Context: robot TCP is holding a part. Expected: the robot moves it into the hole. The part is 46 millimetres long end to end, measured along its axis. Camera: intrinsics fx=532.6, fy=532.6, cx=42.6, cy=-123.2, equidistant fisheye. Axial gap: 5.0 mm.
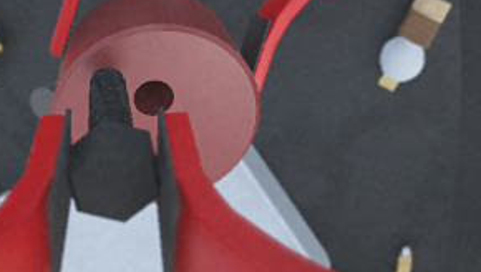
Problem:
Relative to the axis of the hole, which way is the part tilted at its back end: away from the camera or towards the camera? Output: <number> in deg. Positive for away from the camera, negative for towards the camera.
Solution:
-7
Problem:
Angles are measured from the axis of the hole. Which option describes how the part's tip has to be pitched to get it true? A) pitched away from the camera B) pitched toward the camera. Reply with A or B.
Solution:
B
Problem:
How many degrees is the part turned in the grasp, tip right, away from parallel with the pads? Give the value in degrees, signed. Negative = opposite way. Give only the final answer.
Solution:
-2
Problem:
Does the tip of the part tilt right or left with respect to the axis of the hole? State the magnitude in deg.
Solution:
left, 3 degrees
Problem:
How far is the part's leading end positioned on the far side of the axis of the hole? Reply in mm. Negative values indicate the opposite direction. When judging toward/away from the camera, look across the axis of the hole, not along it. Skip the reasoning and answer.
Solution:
-7
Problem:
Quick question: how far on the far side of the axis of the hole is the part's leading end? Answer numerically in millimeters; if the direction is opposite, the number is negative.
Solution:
-7
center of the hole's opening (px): (153,98)
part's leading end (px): (107,83)
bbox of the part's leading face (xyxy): [90, 66, 125, 99]
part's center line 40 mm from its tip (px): (113,165)
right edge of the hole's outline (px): (174,96)
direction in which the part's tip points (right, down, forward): [0.09, 0.07, 0.99]
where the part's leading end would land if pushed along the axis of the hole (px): (107,74)
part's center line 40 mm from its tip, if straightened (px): (103,190)
